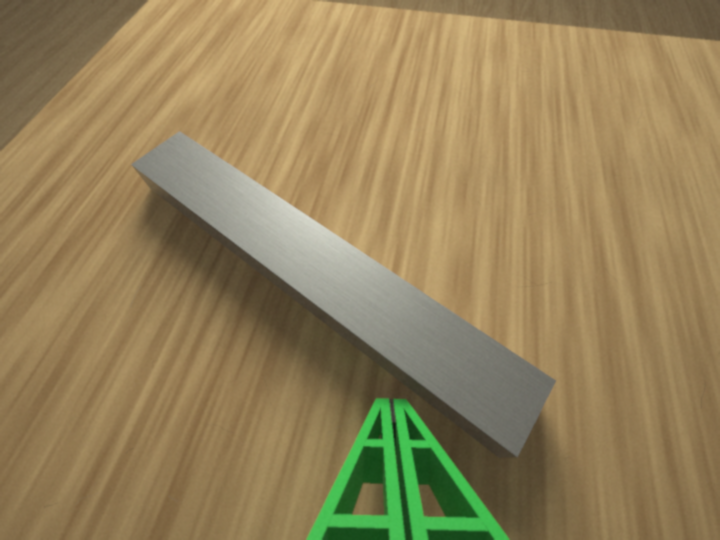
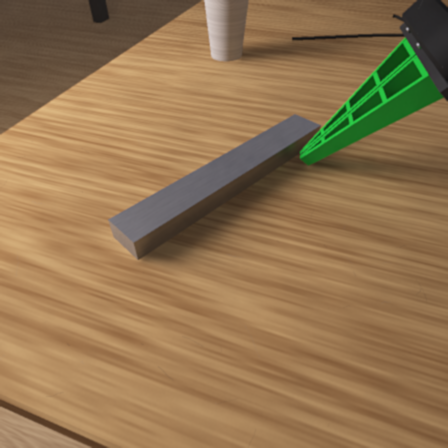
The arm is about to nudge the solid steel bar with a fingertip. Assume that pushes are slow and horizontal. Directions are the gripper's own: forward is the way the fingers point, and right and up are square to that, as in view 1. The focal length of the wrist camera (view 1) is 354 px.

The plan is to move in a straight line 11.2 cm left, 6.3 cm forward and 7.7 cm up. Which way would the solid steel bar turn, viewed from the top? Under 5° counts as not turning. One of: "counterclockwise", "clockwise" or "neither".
neither

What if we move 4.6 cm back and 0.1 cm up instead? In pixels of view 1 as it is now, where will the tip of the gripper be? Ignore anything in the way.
(401, 503)

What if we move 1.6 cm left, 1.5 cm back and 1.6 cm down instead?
(349, 473)
